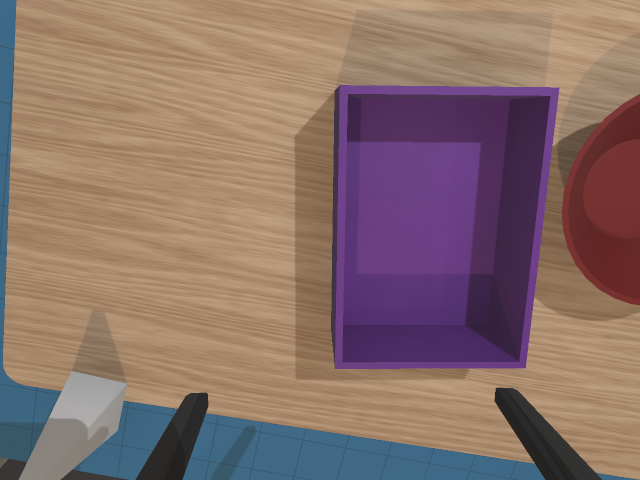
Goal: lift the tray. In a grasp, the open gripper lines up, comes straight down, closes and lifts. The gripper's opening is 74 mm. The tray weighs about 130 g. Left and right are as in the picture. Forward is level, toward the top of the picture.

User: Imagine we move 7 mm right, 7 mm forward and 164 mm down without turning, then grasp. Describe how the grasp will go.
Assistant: It's held firmly, and lifts cleanly.

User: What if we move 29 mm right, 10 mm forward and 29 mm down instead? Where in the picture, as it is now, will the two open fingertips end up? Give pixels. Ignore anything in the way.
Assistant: [320, 316] and [556, 313]
